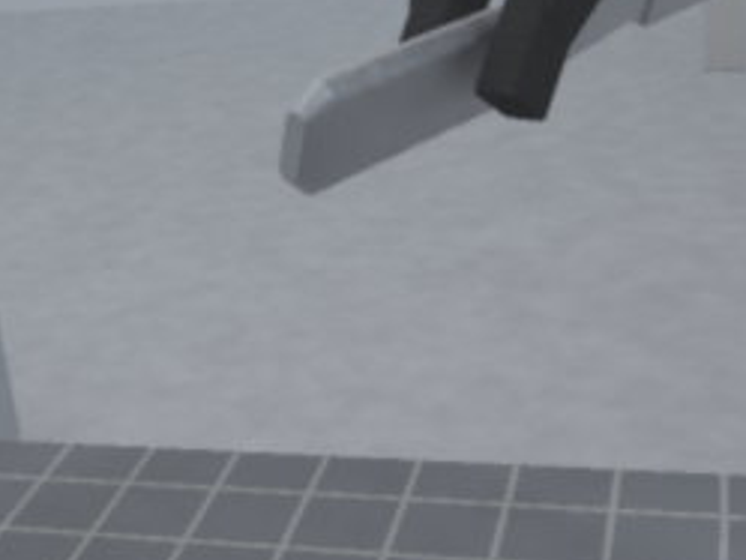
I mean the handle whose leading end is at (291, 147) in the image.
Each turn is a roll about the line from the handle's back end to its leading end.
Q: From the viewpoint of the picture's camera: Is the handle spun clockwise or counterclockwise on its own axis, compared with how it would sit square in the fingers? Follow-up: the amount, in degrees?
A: 19° clockwise
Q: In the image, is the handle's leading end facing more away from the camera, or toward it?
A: toward
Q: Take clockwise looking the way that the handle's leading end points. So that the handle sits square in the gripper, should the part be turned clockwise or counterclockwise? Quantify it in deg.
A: 19° clockwise
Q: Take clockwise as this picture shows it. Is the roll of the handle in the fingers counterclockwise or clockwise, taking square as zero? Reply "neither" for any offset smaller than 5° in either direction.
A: clockwise
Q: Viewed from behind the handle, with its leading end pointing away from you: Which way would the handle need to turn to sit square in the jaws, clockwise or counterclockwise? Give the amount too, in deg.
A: 19° clockwise
